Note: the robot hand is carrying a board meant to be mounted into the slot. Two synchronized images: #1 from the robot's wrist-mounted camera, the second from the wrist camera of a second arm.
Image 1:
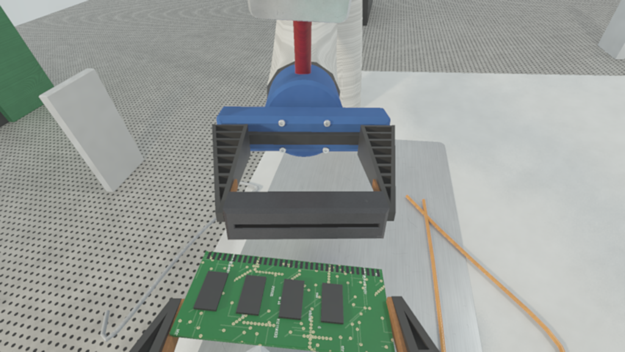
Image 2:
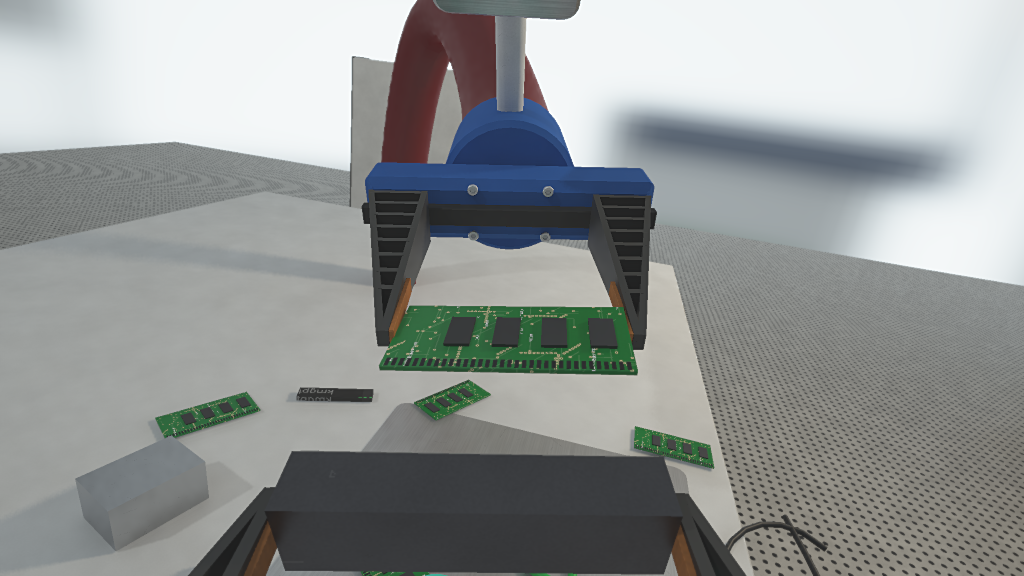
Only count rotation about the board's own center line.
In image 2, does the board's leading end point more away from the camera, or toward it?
toward
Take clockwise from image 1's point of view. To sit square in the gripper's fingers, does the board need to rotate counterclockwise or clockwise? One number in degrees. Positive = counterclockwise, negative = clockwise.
+3
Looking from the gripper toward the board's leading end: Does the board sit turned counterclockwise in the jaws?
no
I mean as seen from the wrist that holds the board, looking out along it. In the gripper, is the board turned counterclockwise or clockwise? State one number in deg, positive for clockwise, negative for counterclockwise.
+3
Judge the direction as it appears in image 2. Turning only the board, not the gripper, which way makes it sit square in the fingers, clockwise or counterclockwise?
clockwise
